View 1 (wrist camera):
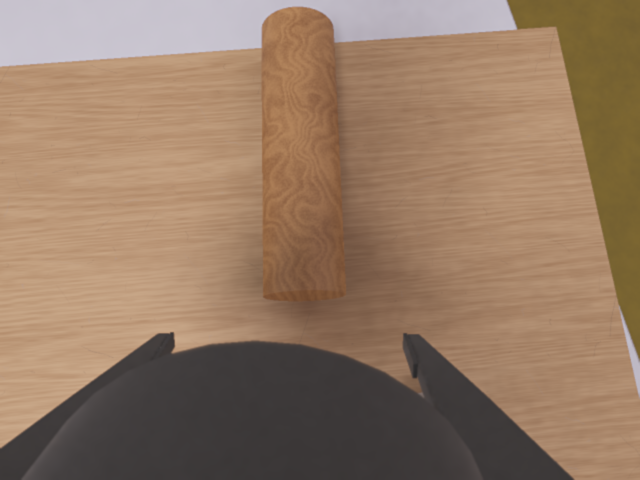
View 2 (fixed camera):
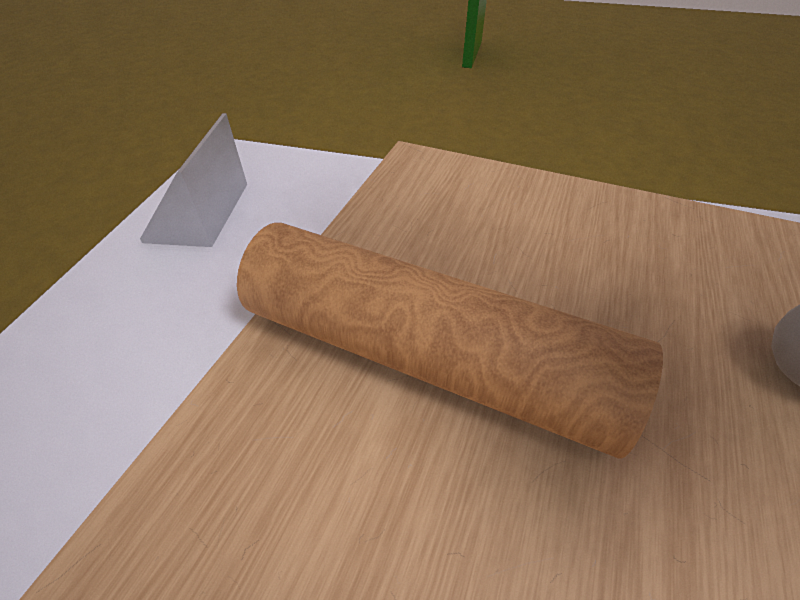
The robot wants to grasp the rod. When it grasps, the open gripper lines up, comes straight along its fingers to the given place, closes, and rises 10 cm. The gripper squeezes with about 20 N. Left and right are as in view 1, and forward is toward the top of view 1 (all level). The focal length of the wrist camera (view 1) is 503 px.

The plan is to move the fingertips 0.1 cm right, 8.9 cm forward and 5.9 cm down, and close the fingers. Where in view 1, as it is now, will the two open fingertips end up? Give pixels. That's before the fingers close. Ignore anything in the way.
[222, 159] and [377, 160]

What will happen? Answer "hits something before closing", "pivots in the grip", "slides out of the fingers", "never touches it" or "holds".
slides out of the fingers

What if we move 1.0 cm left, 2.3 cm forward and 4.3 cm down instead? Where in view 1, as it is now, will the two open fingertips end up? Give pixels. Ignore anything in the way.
[183, 289] and [360, 289]

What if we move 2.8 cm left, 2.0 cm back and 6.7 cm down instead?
[150, 390] and [317, 391]
